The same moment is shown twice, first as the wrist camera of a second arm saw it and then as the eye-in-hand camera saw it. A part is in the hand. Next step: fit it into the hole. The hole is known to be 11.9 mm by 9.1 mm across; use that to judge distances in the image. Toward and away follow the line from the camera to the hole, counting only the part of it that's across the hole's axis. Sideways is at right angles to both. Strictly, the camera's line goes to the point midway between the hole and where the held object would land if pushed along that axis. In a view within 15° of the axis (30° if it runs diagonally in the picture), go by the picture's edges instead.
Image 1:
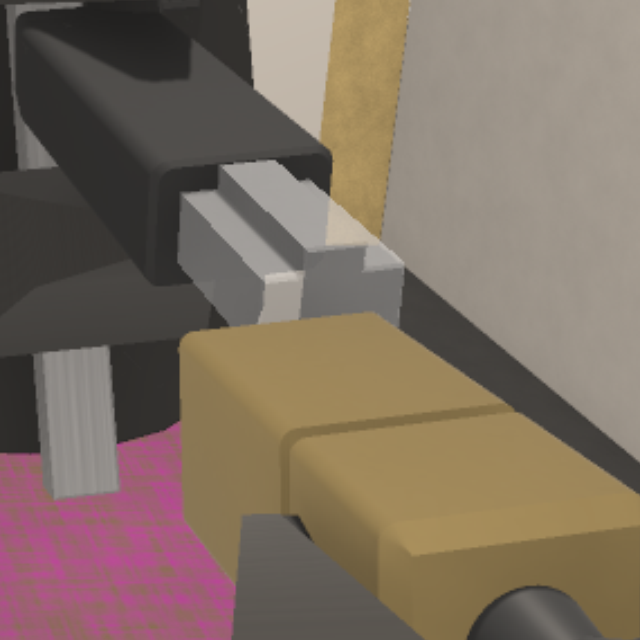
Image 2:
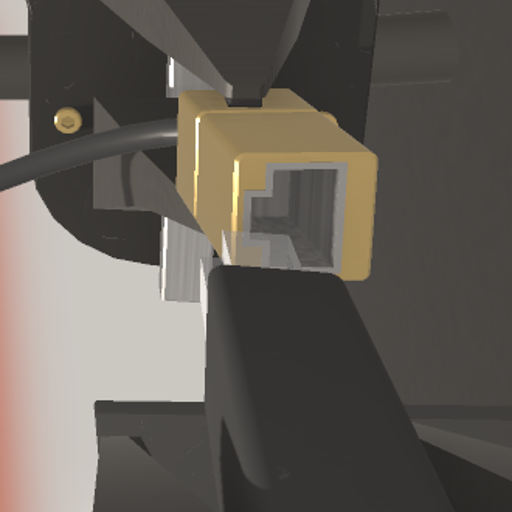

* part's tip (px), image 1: (331, 311)
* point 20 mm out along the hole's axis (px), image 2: (380, 301)
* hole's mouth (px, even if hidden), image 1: (280, 417)
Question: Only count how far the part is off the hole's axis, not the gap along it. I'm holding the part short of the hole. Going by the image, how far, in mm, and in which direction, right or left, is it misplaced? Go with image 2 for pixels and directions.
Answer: 6 mm, left
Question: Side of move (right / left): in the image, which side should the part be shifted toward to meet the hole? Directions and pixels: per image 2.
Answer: Right
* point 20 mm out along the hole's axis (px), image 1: (173, 317)
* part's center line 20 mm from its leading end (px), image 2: (279, 370)
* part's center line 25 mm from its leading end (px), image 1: (193, 169)
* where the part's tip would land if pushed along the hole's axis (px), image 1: (356, 328)
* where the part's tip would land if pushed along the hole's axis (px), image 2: (243, 266)
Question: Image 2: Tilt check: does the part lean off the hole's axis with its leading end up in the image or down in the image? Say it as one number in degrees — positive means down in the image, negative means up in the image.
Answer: 0
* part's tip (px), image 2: (253, 280)
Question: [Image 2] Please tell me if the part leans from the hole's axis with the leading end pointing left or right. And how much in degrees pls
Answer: 10° right
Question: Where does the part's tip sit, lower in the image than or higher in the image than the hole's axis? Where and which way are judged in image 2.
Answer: lower
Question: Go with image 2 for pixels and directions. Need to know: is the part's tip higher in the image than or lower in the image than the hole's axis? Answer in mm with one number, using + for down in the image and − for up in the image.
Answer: +6
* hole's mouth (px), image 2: (303, 218)
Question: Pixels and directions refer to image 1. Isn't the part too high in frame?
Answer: Yes
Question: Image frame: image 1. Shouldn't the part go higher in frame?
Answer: No
